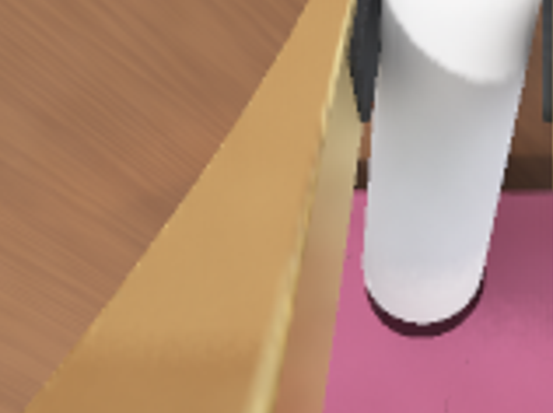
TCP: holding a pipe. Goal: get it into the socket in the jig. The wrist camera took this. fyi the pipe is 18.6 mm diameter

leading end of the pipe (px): (423, 259)
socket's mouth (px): (425, 274)
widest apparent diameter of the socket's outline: 126 px
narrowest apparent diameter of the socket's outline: 116 px
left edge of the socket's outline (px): (365, 288)
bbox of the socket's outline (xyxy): [365, 217, 485, 338]
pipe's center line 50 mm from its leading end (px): (450, 67)
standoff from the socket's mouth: 0.005 m
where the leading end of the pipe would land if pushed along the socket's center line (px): (425, 275)
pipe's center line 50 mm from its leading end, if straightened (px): (393, 62)

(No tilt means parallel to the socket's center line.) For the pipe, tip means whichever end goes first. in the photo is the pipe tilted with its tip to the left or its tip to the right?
left

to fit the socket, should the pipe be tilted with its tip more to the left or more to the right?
right

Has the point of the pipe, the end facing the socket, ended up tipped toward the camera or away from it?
Away from it

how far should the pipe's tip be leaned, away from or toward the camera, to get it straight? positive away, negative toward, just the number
-2°
